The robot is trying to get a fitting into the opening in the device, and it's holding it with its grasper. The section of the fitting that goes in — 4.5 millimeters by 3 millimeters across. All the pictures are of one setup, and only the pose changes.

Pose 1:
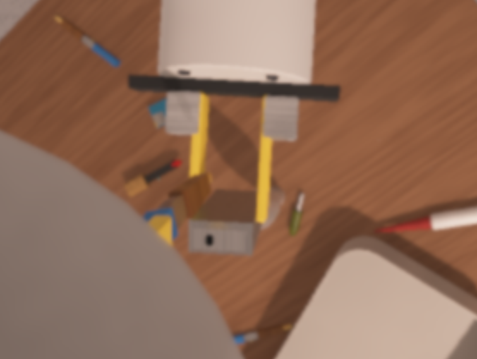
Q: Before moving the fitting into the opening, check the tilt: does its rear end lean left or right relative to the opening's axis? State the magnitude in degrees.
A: right, 1.0°

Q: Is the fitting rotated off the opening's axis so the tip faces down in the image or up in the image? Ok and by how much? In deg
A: 0.0°

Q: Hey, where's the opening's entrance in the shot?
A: (209, 240)

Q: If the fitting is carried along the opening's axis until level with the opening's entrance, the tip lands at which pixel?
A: (208, 177)

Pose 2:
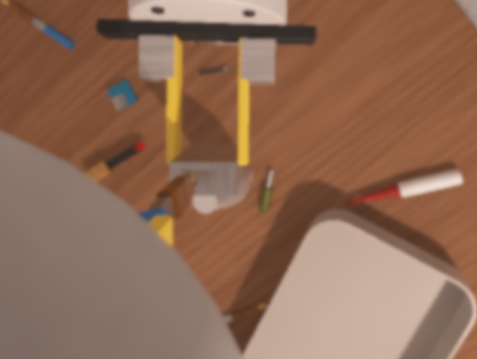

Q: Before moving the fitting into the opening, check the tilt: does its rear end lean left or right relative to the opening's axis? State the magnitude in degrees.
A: 0.0°

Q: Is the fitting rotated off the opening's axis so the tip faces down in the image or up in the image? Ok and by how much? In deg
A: 0.0°

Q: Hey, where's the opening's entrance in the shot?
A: (191, 181)

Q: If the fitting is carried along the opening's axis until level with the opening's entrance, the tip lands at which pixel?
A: (191, 178)

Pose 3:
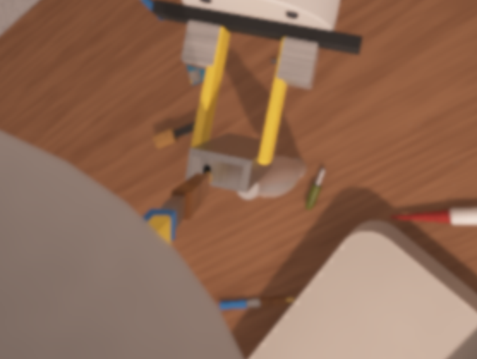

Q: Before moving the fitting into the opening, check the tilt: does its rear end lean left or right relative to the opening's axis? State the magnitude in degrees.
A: right, 7.1°

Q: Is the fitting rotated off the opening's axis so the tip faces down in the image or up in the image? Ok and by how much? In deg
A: down, 0.5°

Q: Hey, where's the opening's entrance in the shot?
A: (206, 170)

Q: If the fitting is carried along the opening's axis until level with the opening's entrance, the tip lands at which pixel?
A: (211, 175)

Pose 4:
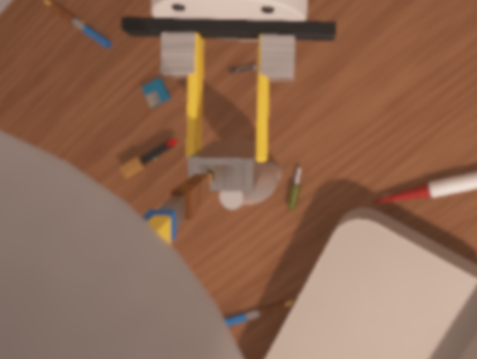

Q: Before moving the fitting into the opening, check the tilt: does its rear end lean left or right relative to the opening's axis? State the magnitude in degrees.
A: 0.0°

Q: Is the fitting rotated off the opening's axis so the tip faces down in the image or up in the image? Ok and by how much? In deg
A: 0.0°

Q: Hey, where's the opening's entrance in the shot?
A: (209, 176)

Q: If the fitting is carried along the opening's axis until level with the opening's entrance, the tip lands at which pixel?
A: (209, 176)

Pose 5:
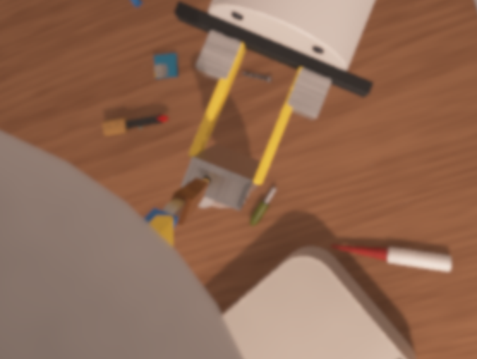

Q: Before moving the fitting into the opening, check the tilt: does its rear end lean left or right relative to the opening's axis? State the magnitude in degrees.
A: right, 0.2°

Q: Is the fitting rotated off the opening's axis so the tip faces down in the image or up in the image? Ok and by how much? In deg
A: up, 0.1°

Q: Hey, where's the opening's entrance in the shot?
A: (205, 182)

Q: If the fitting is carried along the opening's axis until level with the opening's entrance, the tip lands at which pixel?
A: (206, 182)

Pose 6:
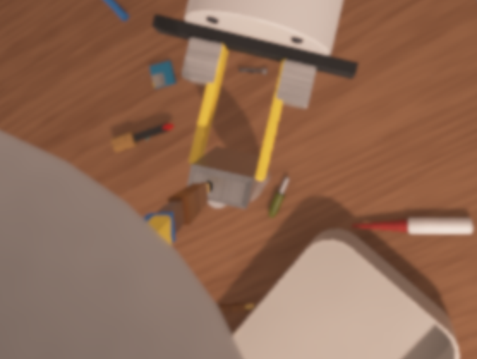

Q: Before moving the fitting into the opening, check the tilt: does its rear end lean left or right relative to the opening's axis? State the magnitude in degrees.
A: right, 0.7°

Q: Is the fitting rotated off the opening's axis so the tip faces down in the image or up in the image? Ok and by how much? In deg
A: down, 3.0°

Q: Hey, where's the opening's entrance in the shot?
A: (208, 186)

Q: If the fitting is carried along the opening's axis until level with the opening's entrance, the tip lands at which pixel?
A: (209, 183)

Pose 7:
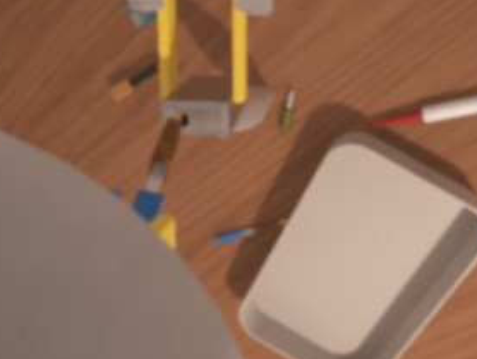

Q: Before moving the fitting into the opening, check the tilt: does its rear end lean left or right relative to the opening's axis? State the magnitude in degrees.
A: right, 7.1°

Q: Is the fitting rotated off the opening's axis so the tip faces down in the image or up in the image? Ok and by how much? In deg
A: up, 7.2°

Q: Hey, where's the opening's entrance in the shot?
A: (183, 120)

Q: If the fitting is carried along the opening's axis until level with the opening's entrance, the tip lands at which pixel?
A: (179, 114)

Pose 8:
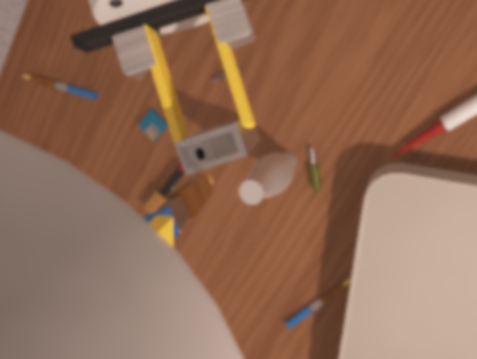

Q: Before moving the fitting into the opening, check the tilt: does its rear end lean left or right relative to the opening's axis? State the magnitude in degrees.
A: 0.0°

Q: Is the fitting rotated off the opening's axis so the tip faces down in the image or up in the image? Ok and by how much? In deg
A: 0.0°

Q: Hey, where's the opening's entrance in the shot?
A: (200, 153)

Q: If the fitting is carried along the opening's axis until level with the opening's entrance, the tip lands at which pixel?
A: (209, 179)
